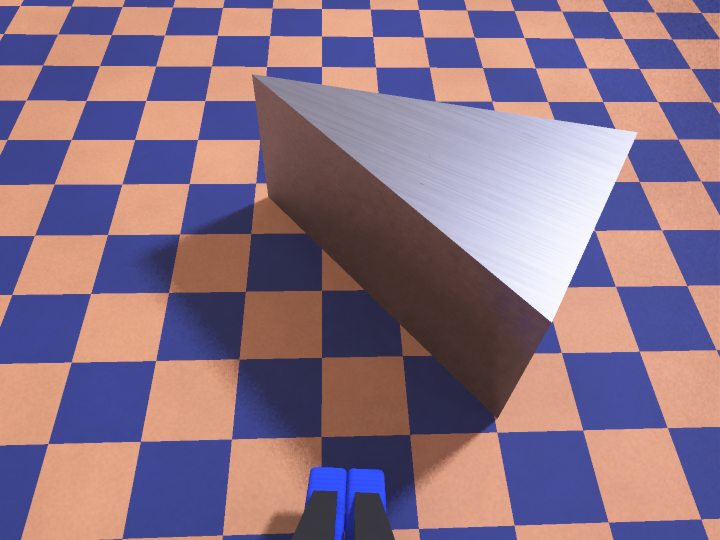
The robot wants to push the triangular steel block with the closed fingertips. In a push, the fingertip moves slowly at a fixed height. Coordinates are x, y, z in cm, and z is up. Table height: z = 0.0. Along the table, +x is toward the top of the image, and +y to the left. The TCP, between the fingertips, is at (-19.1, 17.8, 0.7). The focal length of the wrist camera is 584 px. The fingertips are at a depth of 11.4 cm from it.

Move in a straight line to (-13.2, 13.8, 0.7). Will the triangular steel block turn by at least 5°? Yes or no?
Yes

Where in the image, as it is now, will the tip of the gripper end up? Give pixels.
(506, 252)

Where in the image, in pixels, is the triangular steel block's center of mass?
(453, 226)

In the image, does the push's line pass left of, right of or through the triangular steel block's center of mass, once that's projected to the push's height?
Right of it
